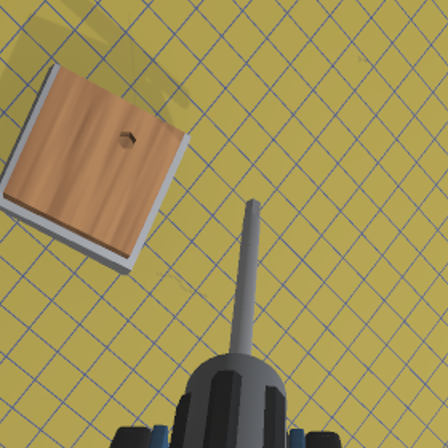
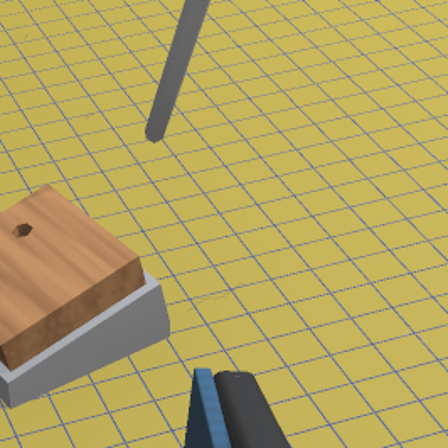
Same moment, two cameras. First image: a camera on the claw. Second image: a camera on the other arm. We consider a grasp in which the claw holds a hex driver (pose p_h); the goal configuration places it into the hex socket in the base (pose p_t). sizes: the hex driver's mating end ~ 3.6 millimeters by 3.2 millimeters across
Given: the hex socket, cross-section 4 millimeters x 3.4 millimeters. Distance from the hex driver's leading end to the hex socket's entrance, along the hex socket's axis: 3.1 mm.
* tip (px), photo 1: (253, 206)
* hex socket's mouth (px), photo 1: (126, 140)
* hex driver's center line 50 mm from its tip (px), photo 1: (244, 299)
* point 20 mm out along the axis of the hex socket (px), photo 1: (136, 116)
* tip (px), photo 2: (153, 134)
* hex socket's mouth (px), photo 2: (22, 230)
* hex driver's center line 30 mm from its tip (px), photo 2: (183, 42)
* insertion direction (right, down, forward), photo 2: [0.24, 0.63, 0.73]
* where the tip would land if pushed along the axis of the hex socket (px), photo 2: (156, 148)
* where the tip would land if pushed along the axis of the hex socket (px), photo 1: (250, 208)
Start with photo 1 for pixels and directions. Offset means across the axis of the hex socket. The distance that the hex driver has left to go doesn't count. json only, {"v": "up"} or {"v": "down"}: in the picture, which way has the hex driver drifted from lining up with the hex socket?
{"v": "down"}
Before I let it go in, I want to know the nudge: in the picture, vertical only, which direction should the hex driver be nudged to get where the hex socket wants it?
Up
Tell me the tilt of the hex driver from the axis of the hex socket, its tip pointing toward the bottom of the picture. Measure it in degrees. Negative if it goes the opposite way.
-29
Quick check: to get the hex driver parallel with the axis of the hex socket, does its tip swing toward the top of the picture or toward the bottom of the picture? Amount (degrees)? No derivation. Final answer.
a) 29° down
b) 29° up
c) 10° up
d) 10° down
a
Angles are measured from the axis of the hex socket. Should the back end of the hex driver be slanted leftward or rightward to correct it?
It should be slanted rightward.
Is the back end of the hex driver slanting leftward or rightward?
It slants leftward.
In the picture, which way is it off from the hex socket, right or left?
right
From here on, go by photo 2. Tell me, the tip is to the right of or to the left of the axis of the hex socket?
right
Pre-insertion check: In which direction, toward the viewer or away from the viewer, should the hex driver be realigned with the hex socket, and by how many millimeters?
Toward the viewer, 12 mm
